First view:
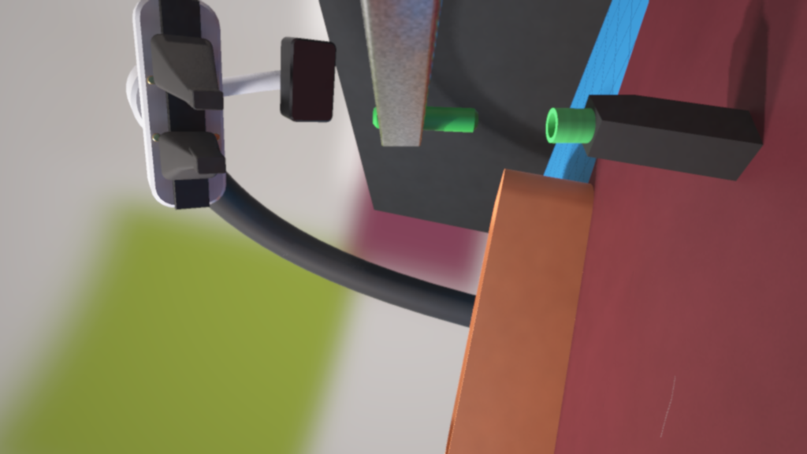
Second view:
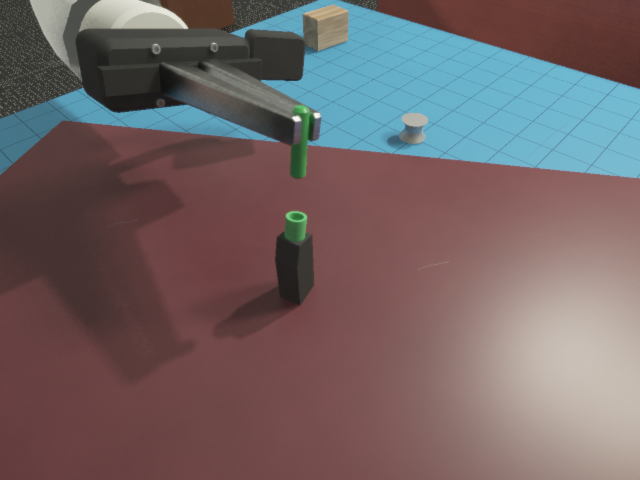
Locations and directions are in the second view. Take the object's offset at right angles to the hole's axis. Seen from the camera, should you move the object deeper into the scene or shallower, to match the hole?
Deeper
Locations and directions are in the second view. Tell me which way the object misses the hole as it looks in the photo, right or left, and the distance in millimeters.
Left, 1.1 millimeters
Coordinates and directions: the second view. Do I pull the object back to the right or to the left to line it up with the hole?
right
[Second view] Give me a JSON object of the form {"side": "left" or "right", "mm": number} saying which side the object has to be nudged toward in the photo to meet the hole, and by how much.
{"side": "right", "mm": 1.1}
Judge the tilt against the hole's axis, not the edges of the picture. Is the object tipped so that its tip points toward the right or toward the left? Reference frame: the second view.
Its tip points toward the right.
